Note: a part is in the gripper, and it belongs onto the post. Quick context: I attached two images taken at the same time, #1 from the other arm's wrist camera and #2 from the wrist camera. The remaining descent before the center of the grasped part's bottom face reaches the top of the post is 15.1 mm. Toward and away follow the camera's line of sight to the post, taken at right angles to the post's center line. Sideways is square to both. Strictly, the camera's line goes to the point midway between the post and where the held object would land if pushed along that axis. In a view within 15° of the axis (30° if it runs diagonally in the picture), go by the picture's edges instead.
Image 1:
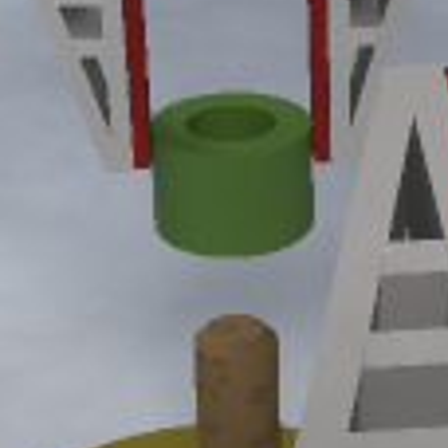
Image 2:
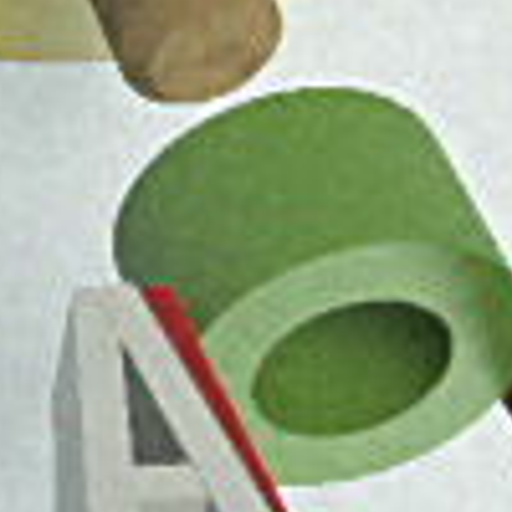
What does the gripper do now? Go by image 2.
It's lined up and straight, so slide it straight on.
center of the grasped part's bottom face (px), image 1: (234, 223)
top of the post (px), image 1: (235, 327)
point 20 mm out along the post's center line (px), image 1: (231, 189)
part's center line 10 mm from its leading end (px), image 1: (232, 152)
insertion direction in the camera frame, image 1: [0.04, 0.94, 0.34]
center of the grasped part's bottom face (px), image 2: (275, 209)
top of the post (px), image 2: (208, 59)
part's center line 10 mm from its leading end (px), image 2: (328, 321)
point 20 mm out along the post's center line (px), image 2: (304, 262)
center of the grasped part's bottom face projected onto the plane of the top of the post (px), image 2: (204, 60)
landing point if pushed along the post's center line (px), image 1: (237, 327)
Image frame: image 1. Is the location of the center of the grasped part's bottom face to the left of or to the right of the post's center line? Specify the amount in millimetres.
right, 0.3 mm
